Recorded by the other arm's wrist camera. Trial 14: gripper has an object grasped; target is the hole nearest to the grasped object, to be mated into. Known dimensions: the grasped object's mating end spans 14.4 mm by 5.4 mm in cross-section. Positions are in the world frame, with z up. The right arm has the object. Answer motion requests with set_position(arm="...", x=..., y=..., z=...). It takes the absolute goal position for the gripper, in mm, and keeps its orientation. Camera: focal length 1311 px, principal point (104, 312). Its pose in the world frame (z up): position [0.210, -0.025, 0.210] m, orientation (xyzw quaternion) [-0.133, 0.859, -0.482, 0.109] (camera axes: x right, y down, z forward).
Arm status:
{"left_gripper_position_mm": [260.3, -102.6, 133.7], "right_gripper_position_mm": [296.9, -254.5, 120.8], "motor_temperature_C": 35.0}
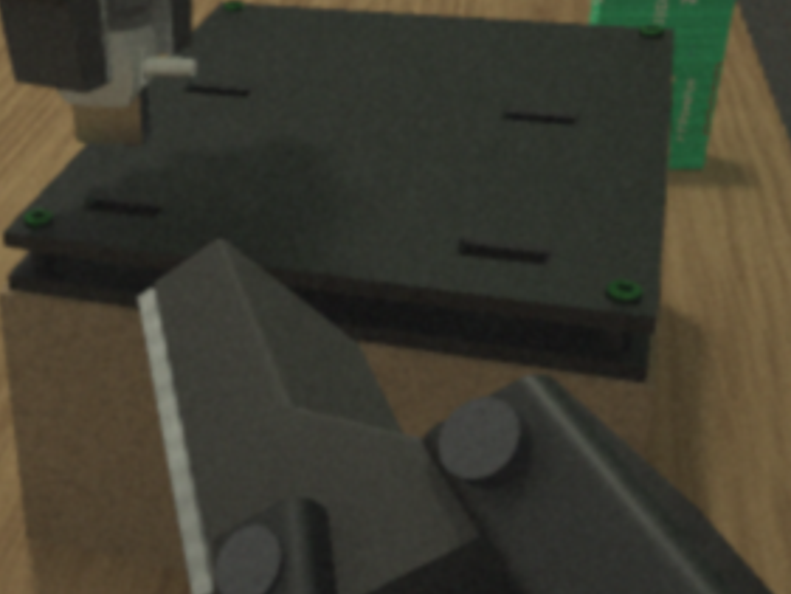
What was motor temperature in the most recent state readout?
35.0 C
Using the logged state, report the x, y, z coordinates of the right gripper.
[296.9, -254.5, 120.8]
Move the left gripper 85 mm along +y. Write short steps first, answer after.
Now at [260.3, -102.6, 133.7]
Move by [0.0, 85.0, 0.0]
x: 260.3 + 0.0 = 260.3
y: -102.6 + 85.0 = -17.6
z: 133.7 + 0.0 = 133.7
=> set_position(arm="left", x=260.3, y=-17.6, z=133.7)
